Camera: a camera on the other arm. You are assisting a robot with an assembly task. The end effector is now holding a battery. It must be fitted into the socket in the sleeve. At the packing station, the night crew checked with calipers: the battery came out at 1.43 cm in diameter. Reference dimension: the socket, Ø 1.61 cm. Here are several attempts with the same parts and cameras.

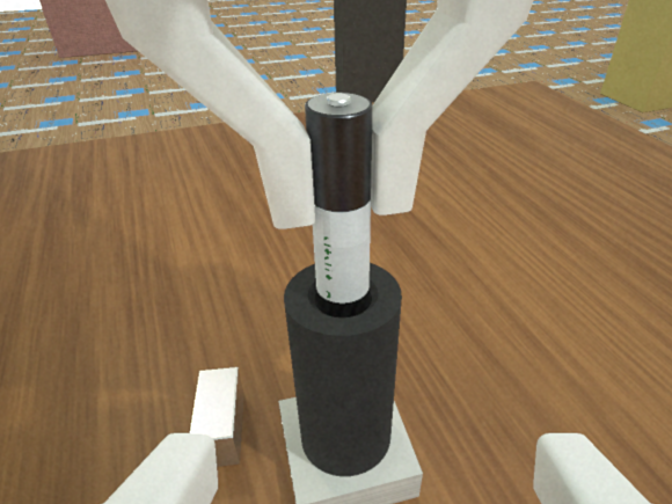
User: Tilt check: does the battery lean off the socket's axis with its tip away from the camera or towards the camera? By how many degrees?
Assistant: 0°
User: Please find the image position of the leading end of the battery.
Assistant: (342, 286)
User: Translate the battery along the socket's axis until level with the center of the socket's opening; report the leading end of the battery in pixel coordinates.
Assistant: (343, 293)
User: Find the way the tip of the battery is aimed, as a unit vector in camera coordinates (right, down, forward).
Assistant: [-0.02, 0.77, 0.64]

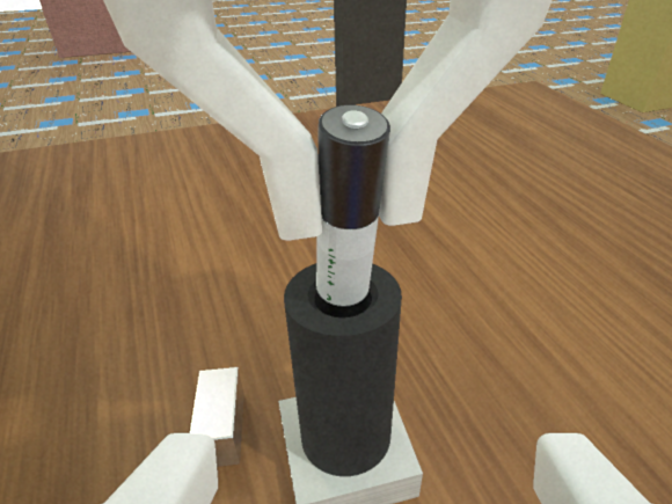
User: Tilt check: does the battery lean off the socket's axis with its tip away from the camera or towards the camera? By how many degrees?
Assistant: 10° away
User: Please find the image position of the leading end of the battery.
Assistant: (342, 285)
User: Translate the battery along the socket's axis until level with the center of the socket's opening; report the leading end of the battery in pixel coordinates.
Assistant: (342, 293)
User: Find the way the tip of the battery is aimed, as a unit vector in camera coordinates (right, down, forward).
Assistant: [-0.09, 0.65, 0.76]

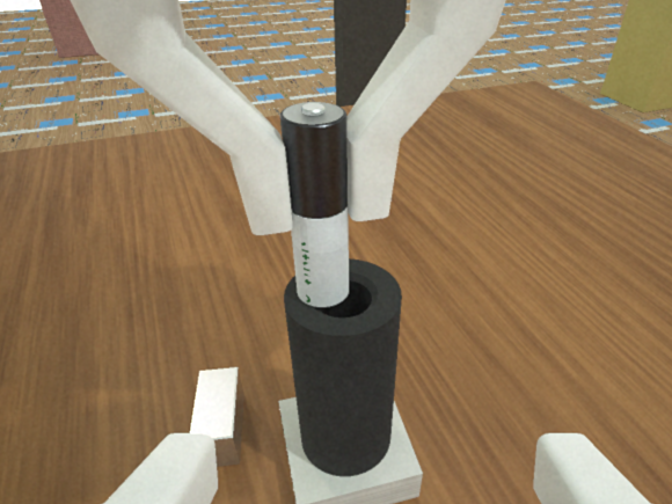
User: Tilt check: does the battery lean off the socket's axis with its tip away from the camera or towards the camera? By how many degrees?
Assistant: 0°
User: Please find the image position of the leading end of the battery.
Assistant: (323, 290)
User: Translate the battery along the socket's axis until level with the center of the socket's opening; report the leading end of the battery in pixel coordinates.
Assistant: (323, 291)
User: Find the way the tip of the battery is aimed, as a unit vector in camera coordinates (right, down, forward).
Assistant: [-0.02, 0.77, 0.64]

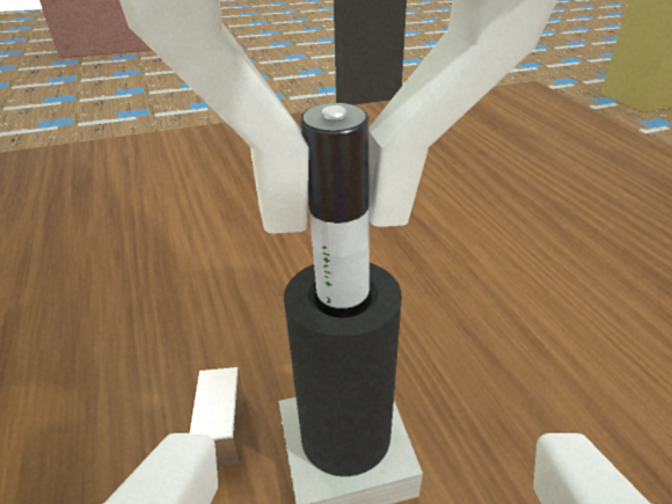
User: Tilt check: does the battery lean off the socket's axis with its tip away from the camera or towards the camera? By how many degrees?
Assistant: 3° away
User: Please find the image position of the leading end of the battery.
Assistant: (342, 290)
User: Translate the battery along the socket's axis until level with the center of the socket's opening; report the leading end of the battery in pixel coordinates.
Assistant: (343, 293)
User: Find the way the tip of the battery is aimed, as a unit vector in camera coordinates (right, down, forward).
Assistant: [0.00, 0.73, 0.68]
